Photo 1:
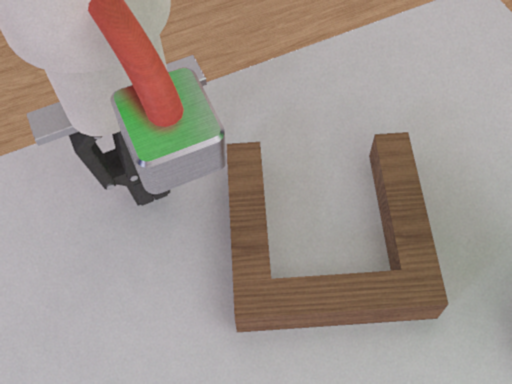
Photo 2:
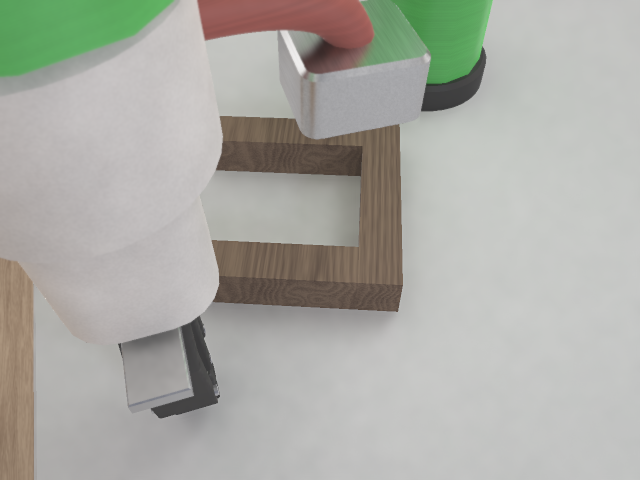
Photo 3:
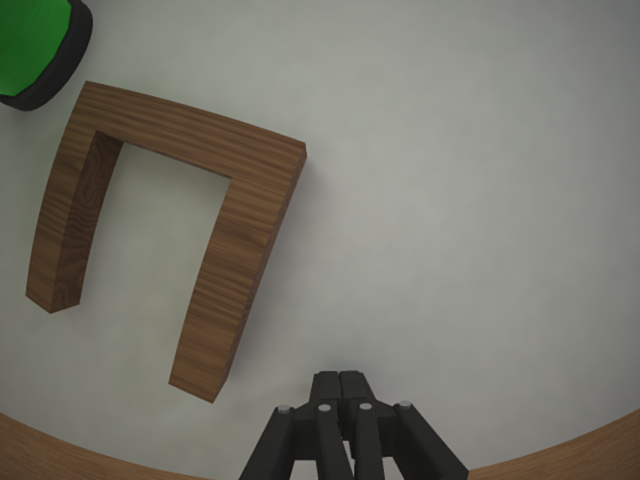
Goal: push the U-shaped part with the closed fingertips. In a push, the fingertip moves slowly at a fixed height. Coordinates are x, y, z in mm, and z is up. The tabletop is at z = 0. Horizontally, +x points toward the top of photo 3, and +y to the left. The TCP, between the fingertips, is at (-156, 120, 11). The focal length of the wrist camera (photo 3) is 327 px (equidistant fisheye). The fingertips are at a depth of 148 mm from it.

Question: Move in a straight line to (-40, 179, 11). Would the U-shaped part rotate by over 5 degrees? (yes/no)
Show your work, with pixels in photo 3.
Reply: The push goes from (338, 391) to (212, 149).
In photo 3, it goes mostly up.
The center of mass is at (149, 207).
The push's line passes right of the center of mass.
Pushing up, right of the center of mass, turns it counterclockwise.
Answer: yes

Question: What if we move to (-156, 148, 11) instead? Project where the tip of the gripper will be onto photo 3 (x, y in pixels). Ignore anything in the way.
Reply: (280, 391)

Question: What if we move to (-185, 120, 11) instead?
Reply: (337, 438)

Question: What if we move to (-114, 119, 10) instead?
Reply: (341, 309)
